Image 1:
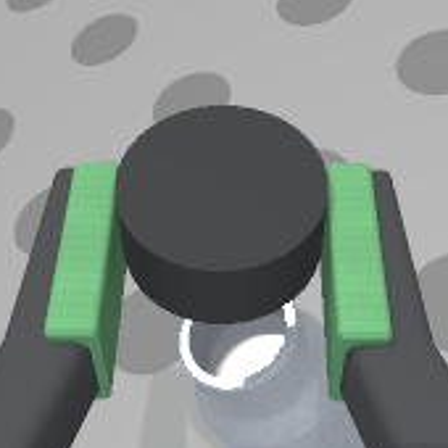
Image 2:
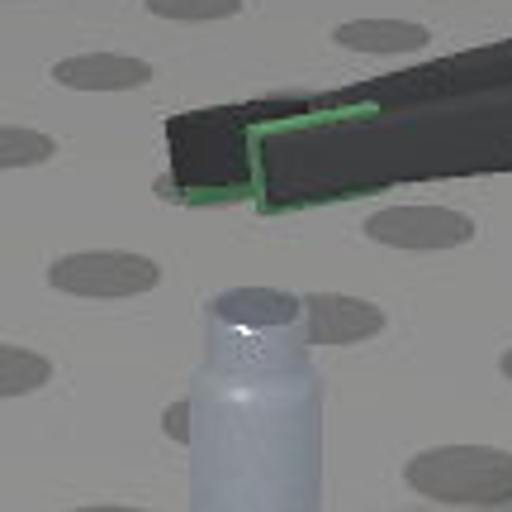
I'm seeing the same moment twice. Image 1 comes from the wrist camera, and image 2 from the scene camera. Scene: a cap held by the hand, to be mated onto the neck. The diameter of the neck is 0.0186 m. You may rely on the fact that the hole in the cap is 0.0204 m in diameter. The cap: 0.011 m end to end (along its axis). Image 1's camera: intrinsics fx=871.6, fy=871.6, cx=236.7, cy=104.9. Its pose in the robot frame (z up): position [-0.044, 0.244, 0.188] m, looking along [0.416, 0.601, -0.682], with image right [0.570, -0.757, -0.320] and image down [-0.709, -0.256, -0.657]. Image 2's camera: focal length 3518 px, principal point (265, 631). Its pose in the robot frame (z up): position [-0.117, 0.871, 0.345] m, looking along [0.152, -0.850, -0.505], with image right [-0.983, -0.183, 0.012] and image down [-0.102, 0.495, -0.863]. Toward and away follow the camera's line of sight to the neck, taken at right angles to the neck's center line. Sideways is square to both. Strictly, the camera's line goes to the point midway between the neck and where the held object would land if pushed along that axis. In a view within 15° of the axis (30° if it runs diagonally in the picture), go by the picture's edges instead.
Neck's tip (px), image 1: (236, 330)
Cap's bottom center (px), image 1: (222, 237)
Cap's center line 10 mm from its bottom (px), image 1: (221, 187)
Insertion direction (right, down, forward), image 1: [0.32, 0.66, 0.68]
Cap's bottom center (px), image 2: (244, 174)
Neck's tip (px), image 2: (257, 307)
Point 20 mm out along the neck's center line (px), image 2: (258, 202)
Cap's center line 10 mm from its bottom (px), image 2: (236, 117)
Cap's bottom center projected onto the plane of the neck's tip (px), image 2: (243, 294)
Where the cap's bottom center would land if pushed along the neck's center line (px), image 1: (275, 325)

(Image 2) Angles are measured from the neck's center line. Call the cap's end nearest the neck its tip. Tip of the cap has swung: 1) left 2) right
2

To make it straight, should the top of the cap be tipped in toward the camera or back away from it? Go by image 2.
It should be tipped 16 degrees in toward the camera.

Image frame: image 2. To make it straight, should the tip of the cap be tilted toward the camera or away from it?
The tip should be tilted 16° away from the camera.

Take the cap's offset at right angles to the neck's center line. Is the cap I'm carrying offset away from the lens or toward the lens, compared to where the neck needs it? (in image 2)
It's offset away from the lens.

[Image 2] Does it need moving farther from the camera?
No.
